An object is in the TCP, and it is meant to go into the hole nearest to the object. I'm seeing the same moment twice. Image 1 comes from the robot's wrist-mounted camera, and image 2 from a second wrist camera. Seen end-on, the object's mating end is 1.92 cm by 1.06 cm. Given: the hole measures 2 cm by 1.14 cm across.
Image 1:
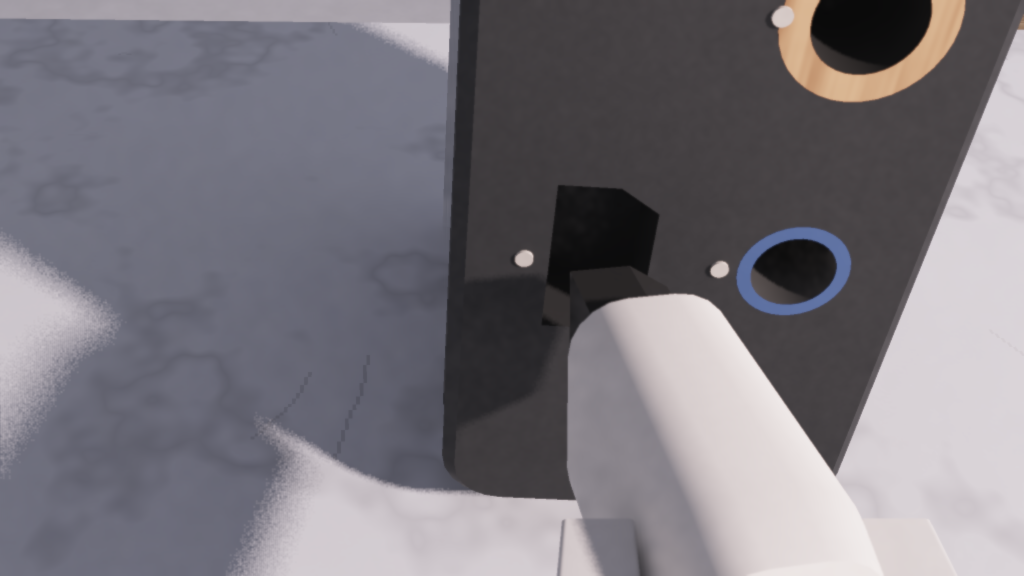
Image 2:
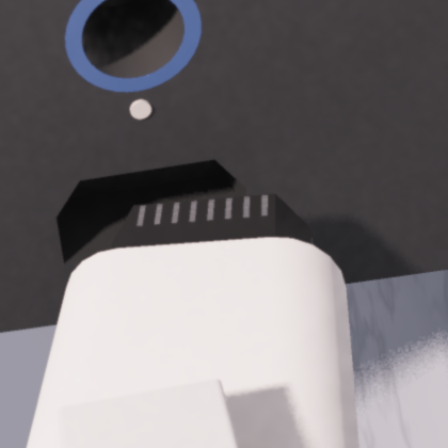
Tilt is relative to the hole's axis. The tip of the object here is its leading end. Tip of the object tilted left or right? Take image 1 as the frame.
Left
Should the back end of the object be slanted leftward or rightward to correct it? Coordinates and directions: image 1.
It should be slanted leftward.
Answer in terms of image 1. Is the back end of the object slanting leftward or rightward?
It slants rightward.
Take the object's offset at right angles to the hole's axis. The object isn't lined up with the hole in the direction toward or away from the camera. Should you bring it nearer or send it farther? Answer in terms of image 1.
Nearer
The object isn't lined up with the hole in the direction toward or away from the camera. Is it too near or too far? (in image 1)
Too far
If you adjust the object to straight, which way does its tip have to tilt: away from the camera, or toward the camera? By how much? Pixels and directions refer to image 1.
Toward the camera, 11 degrees
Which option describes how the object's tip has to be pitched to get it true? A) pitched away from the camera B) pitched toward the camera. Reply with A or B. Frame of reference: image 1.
B
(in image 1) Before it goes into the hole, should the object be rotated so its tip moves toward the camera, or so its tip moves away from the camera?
It should be rotated so its tip moves toward the camera.
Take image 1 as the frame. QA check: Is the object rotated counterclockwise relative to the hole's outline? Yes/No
Yes
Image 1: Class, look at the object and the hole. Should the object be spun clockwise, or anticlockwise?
clockwise
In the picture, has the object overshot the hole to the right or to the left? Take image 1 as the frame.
It has overshot to the right.
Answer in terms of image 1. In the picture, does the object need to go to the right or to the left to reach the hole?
It needs to go to the left.
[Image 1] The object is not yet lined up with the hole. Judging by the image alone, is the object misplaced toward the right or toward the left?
Toward the right
